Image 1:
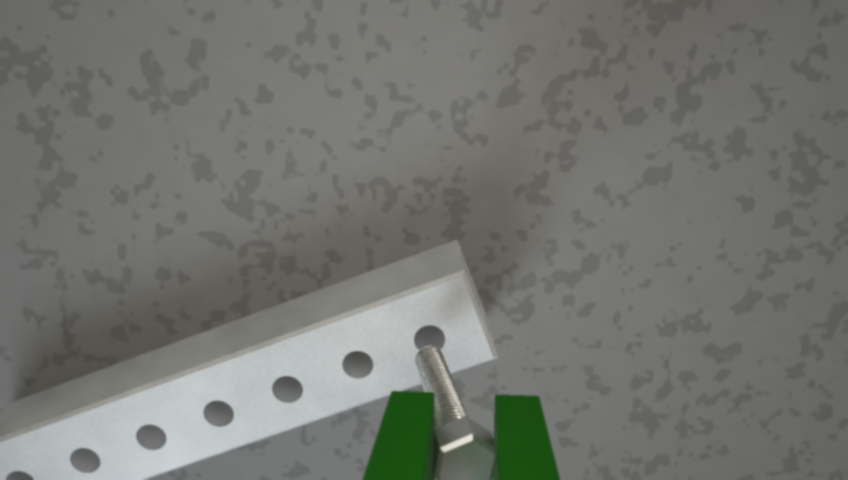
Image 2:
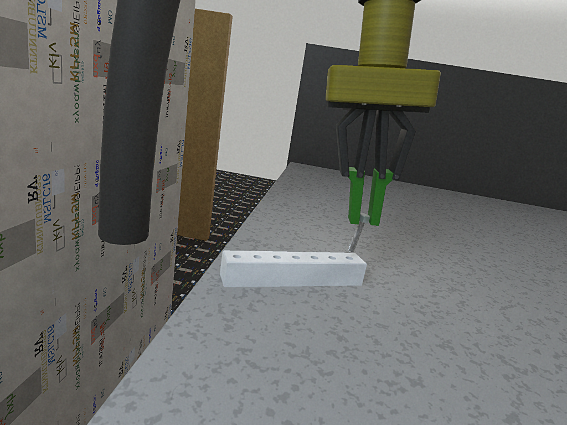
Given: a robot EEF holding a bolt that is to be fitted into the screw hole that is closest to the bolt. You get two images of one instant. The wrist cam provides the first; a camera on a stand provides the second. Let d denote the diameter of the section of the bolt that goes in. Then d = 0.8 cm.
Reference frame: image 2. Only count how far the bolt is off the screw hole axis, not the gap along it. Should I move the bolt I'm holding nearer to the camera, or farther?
I should move it farther.
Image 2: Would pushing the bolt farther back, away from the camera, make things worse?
No
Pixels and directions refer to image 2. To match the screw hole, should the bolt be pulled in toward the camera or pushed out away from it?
Pushed out
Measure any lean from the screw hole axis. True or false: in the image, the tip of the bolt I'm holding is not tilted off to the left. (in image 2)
False
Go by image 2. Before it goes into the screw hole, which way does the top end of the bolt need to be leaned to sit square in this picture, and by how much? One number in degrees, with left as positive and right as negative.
8°
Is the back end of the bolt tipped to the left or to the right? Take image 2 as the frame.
right
